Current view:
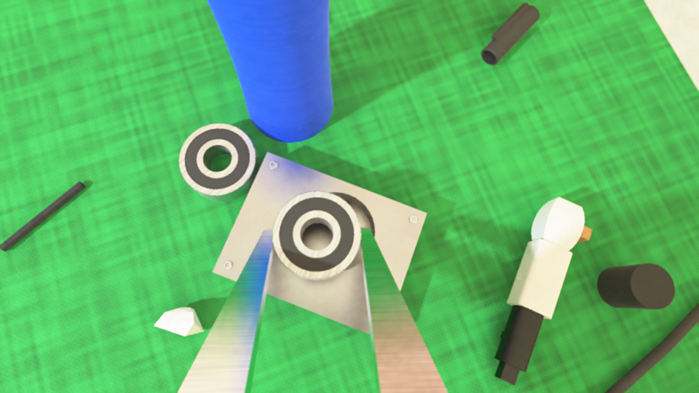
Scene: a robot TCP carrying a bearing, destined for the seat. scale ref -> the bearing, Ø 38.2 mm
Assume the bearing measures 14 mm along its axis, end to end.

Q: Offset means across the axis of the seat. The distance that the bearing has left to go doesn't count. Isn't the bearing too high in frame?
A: No

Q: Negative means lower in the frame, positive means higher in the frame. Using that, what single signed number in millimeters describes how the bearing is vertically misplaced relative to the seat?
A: -4.7 mm

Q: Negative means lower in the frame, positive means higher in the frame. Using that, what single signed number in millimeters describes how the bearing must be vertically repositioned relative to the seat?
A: +4.7 mm

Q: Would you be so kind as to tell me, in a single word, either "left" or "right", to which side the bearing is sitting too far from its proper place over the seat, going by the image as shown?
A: left
